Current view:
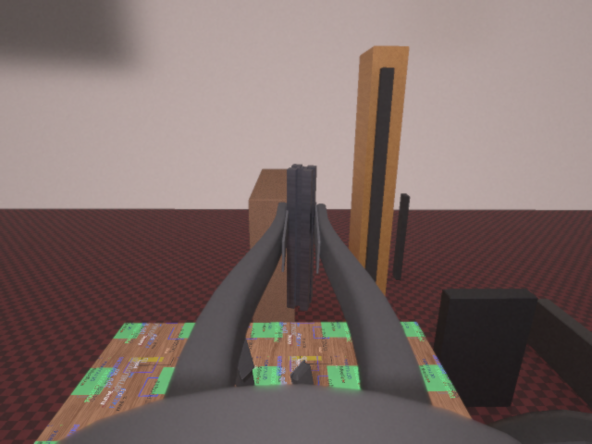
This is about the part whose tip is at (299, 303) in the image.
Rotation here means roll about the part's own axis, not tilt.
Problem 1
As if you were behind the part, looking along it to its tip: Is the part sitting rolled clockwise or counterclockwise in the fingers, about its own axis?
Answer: clockwise

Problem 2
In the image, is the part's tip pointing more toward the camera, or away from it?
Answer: away

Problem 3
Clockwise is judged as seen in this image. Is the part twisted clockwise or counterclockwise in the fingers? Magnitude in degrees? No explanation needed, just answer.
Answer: 15° clockwise
